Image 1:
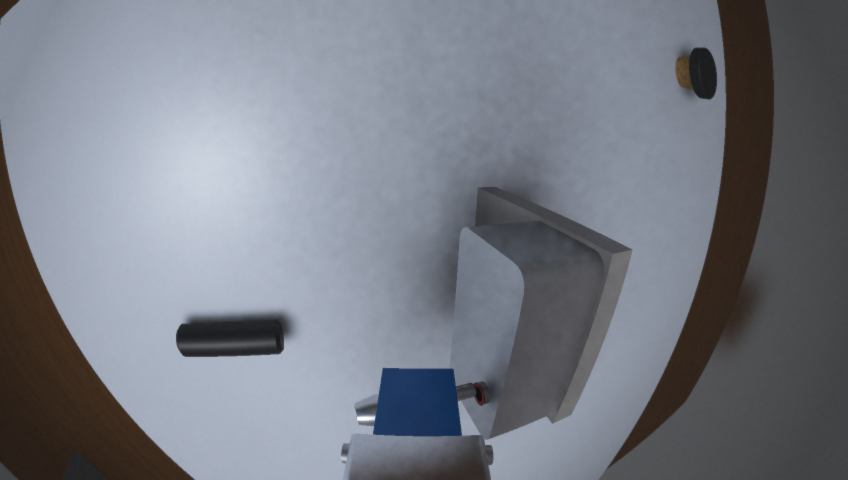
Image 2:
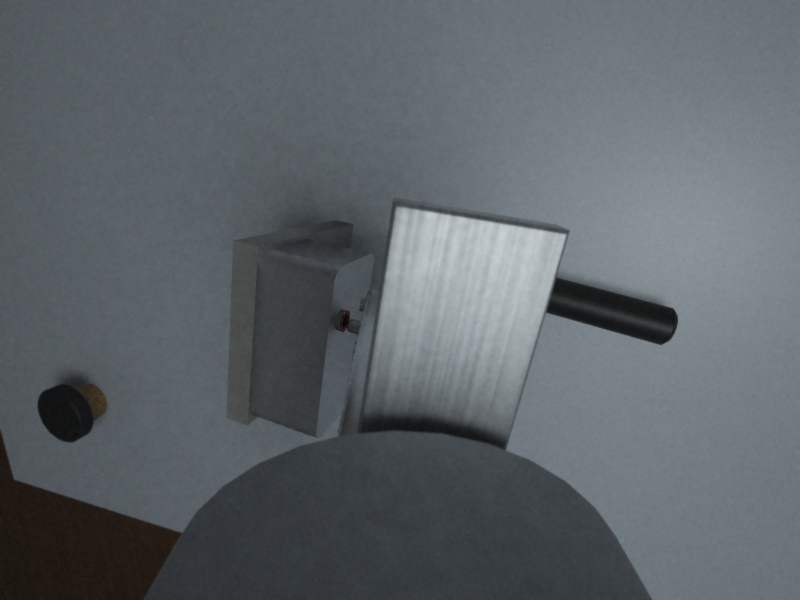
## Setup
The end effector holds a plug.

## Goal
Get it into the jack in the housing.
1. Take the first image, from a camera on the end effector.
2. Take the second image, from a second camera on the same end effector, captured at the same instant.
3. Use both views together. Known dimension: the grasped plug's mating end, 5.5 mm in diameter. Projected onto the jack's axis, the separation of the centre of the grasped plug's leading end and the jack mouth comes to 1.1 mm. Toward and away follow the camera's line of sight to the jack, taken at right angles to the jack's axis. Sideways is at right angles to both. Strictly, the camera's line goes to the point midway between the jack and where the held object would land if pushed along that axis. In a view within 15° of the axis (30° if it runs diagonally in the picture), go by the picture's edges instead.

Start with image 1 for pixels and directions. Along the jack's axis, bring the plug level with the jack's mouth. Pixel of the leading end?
(477, 388)
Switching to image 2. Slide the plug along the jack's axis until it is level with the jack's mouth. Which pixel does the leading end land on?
(346, 324)
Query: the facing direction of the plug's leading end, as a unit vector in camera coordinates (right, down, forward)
[-0.93, -0.27, 0.24]
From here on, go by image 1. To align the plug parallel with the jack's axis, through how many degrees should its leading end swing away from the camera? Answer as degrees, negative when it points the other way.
-1
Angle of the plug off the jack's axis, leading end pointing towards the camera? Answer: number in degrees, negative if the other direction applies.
-1
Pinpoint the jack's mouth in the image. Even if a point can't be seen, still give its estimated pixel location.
(478, 394)
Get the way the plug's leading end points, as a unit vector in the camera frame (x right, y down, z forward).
[0.95, -0.08, 0.31]
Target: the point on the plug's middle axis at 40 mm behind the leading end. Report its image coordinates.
(363, 412)
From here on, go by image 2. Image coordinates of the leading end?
(348, 324)
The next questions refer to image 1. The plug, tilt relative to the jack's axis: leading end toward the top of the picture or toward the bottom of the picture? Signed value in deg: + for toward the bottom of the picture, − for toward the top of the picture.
1
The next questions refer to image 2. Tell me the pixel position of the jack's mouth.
(345, 321)
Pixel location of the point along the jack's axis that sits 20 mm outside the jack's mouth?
(391, 334)
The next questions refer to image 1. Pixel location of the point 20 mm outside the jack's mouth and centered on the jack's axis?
(425, 408)
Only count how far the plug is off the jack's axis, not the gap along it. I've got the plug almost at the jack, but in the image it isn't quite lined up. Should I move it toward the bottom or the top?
bottom
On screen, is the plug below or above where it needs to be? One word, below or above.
above
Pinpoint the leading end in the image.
(474, 389)
